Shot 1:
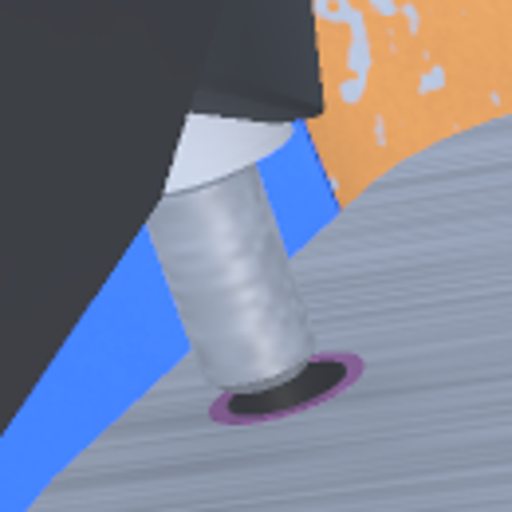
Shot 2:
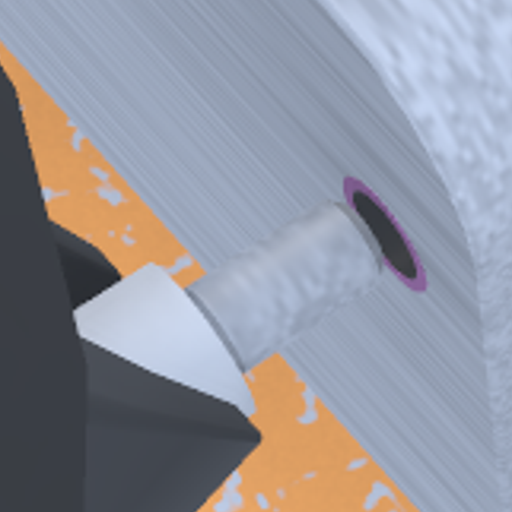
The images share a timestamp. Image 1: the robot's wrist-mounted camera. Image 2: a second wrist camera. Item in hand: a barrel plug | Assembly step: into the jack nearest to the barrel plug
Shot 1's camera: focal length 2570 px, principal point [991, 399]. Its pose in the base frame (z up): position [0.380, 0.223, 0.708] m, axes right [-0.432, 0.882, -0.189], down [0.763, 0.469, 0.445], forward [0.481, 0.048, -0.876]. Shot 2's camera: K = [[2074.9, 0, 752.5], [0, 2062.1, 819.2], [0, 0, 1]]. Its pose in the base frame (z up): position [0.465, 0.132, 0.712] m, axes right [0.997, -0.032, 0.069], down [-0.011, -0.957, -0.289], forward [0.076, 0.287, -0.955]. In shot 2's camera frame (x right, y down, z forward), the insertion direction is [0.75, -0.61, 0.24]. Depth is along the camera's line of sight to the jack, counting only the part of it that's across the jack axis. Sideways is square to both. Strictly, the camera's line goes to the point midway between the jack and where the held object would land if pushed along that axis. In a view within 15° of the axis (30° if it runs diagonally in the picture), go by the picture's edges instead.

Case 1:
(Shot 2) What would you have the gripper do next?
Shift the barrel plug 0.7 mm toward the bottom of the picture and 1.2 mm to the far side. Then push it straight in.
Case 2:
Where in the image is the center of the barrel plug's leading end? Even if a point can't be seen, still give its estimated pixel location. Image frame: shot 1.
[265, 375]
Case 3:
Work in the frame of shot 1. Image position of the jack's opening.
[287, 388]
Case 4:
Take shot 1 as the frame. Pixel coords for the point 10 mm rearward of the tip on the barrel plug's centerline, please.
[195, 179]
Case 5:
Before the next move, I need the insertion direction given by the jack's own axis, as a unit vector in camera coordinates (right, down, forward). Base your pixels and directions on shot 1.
[0.22, 0.89, 0.40]
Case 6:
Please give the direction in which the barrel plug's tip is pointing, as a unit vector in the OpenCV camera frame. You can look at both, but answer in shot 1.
[0.20, 0.89, 0.41]
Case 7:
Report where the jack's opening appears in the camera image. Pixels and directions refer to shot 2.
[385, 235]
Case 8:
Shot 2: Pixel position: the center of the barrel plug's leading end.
[363, 234]
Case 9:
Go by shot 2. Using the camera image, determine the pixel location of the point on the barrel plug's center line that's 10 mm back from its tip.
[216, 329]
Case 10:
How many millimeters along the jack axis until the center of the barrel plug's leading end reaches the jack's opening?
1.4 mm
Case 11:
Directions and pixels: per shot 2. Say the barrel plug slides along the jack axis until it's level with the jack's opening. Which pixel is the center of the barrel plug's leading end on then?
[382, 221]
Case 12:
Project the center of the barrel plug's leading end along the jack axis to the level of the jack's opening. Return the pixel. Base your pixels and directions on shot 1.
[275, 401]
